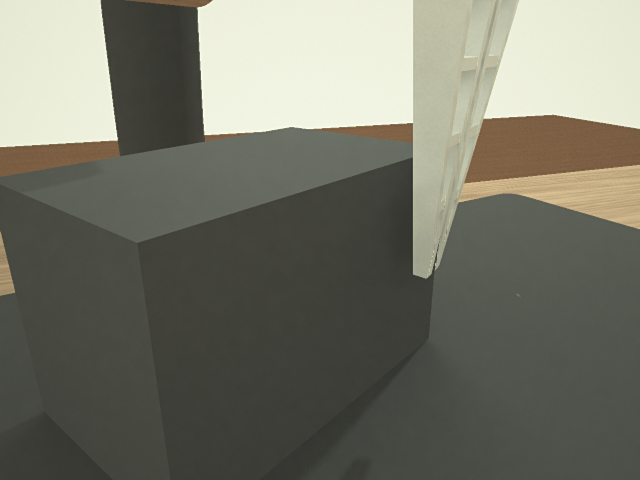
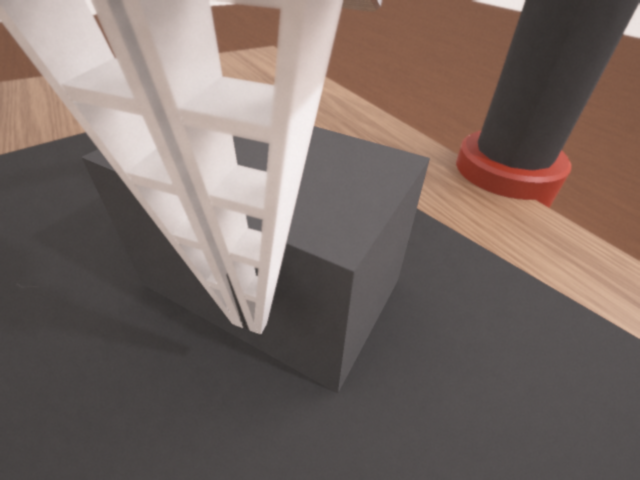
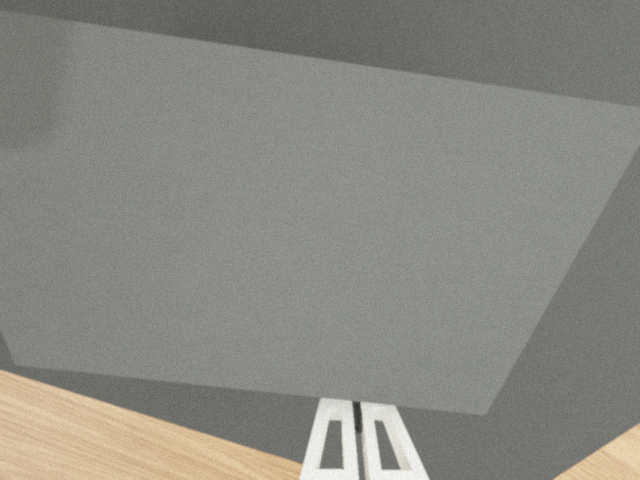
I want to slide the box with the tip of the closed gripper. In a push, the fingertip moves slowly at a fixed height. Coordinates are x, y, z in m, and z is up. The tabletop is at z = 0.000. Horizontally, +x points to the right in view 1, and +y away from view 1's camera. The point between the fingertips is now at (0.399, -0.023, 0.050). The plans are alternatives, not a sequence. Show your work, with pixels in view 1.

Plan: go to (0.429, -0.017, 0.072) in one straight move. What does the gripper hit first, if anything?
Path of the gripper's tip: (426, 270) to (515, 207)
Height above the table: 0.050 m to 0.072 m
Nothing is in the way.
Answer: Nothing

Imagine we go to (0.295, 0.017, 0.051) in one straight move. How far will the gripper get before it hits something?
Path of the gripper's tip: (426, 270) to (162, 229)
Height above the table: 0.050 m to 0.051 m
After 0.012 m, a finger hits the box at (411, 157).
Answer: About 0.012 m

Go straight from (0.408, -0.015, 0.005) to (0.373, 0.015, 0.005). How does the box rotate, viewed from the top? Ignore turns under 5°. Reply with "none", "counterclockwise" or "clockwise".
Center of mass: (252, 274)
Path: (437, 365) to (346, 326)
Looking along the push, its line passes 0.044 m right of the center of mass.
Pushing on the right turns it counterclockwise.
Answer: counterclockwise

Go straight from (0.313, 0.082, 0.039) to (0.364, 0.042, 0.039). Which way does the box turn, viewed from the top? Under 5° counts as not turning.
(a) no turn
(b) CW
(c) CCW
Center of mass: (252, 274)
Path: (231, 209) to (325, 235)
Looking along the push, its line passes 0.060 m left of the center of mass.
Pushing on the left turns it clockwise.
Answer: b

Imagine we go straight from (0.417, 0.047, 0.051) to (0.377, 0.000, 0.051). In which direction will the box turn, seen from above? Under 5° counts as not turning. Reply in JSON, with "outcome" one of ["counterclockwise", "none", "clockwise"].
Center of mass: (252, 274)
Path: (435, 207) to (359, 244)
Looking along the push, its line passes 0.024 m left of the center of mass.
Pushing on the left turns it clockwise.
Answer: {"outcome": "clockwise"}

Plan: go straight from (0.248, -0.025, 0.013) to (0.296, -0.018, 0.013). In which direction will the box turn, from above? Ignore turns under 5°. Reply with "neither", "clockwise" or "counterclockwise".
Center of mass: (252, 274)
Path: (17, 363) to (152, 352)
The line of the push goes through the center of mass.
The fingertip meets that side 49° from head-on, so it slides along it, and the force ends up right of the center of mass.
That turns it counterclockwise.
Answer: counterclockwise

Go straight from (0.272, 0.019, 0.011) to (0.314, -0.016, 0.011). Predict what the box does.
Center of mass: (252, 274)
Path: (124, 310) to (198, 354)
Looking along the push, its line passes 0.018 m right of the center of mass.
Pushing on the right turns it counterclockwise.
Answer: It slides, and turns counterclockwise by about 10° (seen from above).

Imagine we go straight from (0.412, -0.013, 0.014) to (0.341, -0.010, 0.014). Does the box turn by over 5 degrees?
Center of mass: (252, 274)
Path: (447, 344) to (268, 340)
Looking along the push, its line passes 0.001 m right of the center of mass.
The fingertip meets that side 38° from head-on, so it slides along it, and the force ends up right of the center of mass.
That turns it counterclockwise.
Answer: Yes
